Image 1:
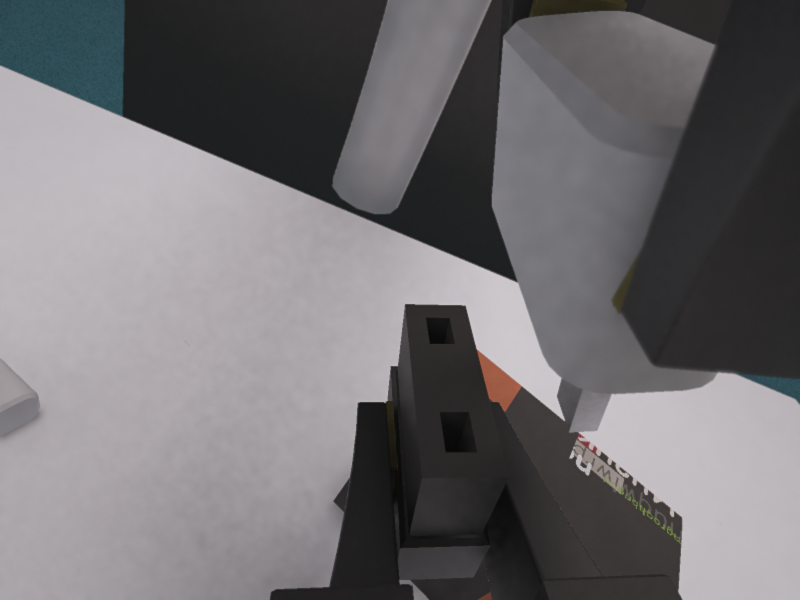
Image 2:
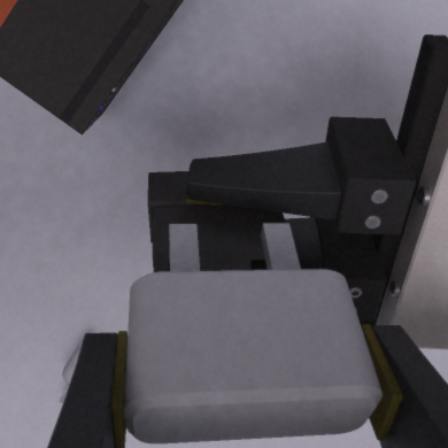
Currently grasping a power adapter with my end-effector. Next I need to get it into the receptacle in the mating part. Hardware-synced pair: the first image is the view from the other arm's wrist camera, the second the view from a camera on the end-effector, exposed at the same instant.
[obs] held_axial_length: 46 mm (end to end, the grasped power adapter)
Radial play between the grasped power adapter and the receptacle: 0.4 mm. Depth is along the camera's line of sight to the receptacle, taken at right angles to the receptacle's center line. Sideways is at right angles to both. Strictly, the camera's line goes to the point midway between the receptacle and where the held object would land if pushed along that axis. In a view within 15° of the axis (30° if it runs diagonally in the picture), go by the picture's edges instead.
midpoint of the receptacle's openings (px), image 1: (447, 375)
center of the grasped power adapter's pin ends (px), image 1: (555, 359)
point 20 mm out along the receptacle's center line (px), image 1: (468, 285)
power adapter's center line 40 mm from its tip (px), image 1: (613, 114)
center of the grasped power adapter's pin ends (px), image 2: (229, 227)
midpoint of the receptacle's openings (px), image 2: (223, 267)
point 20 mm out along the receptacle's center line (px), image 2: (231, 325)
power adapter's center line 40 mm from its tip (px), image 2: (250, 387)
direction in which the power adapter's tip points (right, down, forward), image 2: [-0.08, -0.71, 0.70]
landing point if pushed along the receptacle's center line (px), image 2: (226, 215)
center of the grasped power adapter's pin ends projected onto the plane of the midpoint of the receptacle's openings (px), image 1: (546, 378)

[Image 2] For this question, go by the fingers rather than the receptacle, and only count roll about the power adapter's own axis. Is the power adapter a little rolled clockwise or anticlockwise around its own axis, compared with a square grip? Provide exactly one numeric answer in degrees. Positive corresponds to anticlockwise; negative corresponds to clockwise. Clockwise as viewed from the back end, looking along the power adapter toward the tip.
0

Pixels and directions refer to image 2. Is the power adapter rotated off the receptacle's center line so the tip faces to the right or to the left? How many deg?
right, 1°

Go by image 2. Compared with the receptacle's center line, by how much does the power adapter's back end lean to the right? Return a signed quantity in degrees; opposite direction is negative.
-1

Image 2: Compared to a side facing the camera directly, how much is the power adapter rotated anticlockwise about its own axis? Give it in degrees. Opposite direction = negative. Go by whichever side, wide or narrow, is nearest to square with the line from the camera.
-10

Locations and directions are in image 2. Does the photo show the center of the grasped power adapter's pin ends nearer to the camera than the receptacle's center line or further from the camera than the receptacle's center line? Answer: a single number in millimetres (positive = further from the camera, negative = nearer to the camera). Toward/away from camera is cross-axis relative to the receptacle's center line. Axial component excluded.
-17.2

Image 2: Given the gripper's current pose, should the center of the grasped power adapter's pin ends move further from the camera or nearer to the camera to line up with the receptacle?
further

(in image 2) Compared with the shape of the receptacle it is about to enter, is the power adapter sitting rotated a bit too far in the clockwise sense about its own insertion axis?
Yes

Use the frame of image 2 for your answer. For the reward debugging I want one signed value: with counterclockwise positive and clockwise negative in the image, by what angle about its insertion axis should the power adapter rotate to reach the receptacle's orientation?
3°

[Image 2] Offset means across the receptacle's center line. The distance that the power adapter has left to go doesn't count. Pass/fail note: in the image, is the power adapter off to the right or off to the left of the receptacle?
Off to the right

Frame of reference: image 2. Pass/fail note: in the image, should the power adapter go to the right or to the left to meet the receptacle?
To the left

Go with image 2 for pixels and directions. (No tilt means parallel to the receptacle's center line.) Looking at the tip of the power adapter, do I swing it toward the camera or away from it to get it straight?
Away

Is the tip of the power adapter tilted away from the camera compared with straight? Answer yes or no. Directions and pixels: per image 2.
no
